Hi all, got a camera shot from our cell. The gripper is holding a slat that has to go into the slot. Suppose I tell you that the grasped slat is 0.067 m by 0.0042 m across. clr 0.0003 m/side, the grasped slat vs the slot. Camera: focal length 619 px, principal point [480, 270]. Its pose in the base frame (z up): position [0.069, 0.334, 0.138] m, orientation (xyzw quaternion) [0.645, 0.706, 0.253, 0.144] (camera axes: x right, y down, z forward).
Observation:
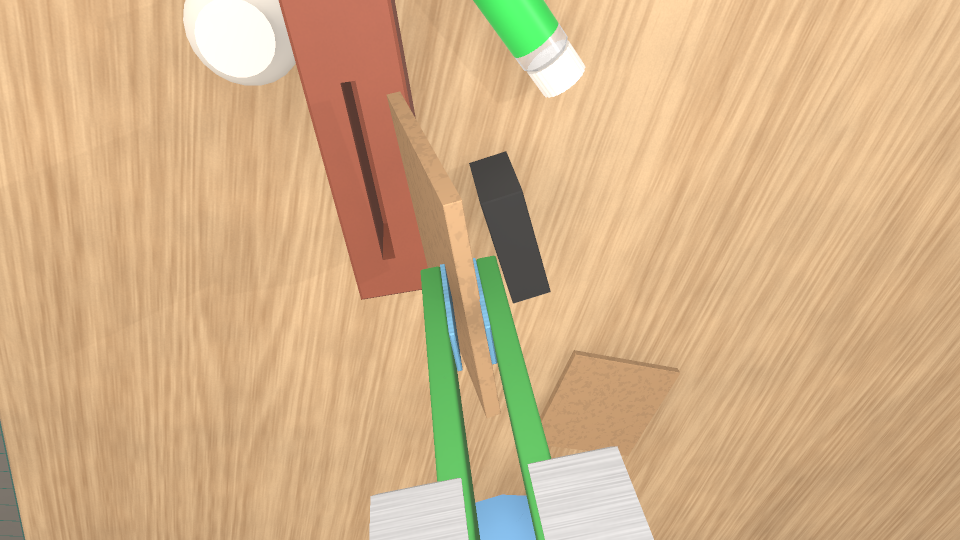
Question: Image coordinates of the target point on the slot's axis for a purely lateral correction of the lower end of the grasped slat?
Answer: [369, 198]
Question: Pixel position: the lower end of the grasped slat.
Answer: [415, 190]
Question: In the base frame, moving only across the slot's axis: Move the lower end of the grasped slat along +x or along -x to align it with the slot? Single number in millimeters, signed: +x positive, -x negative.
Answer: 3.6
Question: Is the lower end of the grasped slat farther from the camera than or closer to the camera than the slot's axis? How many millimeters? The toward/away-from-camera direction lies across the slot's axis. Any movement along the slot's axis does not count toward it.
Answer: 2.6 mm closer
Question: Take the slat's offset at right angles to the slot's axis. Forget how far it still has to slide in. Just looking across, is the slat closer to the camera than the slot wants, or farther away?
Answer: closer
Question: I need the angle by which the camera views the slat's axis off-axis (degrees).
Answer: 29
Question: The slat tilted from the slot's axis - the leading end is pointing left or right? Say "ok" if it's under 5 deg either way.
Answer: Left
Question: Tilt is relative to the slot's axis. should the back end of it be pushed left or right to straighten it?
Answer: left
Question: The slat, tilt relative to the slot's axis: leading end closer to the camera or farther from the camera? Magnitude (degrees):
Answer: 1 deg closer
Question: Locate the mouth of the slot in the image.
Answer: [370, 178]
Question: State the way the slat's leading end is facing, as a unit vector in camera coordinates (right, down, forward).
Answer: [-0.28, -0.54, 0.79]
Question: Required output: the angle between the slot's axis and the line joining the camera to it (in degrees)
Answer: 25
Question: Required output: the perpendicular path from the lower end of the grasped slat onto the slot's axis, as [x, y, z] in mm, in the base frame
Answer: [3.6, -15.0, 0.0]
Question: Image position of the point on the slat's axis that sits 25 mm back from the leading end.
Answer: [432, 228]
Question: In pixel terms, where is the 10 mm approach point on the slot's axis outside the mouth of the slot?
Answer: [369, 190]
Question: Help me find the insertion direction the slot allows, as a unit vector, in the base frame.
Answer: [0.00, 0.00, -1.00]
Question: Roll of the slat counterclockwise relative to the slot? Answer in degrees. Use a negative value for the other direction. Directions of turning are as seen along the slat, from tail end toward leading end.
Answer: 2
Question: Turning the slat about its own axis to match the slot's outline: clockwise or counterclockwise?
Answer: Clockwise
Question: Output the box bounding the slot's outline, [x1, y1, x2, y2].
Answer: [340, 80, 395, 260]
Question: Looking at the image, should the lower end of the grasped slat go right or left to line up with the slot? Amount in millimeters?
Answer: 15.2 mm left
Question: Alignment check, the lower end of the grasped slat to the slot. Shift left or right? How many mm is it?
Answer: 15.2 mm left
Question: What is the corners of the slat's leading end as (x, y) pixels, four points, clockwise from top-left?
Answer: [386, 94], [399, 91], [440, 269], [429, 273]
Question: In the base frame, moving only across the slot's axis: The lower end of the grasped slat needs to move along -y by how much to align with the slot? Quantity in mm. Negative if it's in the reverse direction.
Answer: 15.0
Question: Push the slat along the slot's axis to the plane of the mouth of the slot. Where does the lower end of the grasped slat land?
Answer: [414, 171]
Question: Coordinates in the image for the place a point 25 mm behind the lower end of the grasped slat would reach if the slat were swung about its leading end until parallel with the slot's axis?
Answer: [419, 227]
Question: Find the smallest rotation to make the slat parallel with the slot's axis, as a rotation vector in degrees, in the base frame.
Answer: [9, 0, 0]
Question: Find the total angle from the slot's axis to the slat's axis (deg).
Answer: 9
